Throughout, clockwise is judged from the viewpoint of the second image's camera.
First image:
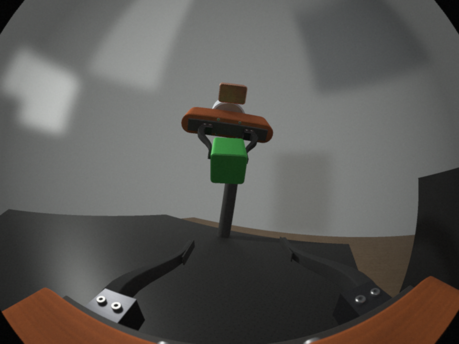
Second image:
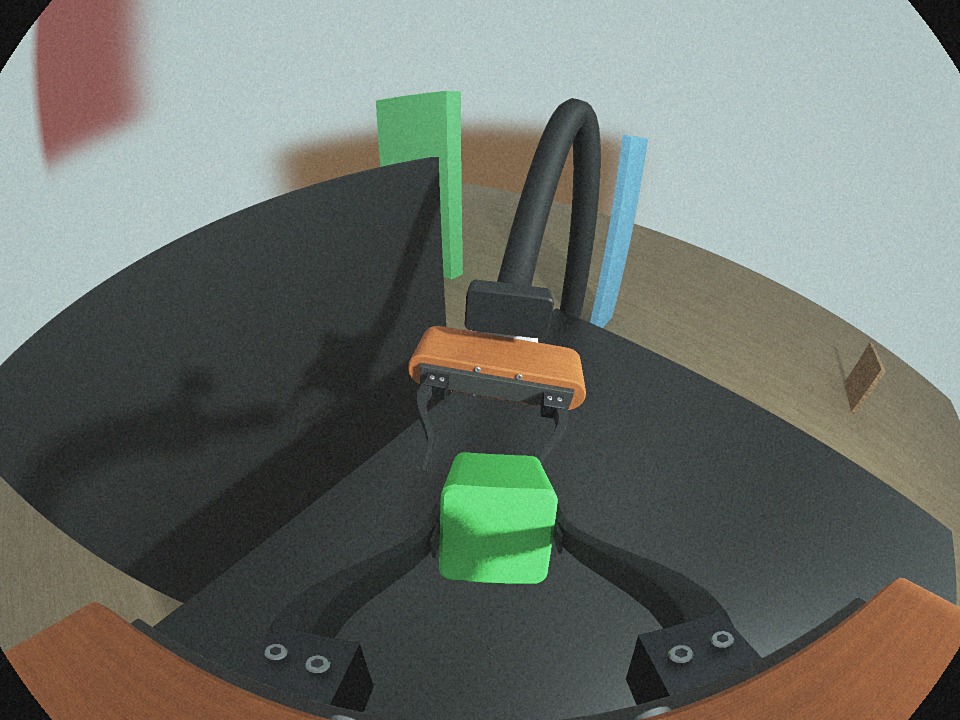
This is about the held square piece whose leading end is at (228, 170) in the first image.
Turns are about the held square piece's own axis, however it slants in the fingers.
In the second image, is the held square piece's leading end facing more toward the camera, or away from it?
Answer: away

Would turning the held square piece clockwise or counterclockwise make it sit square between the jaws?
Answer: counterclockwise
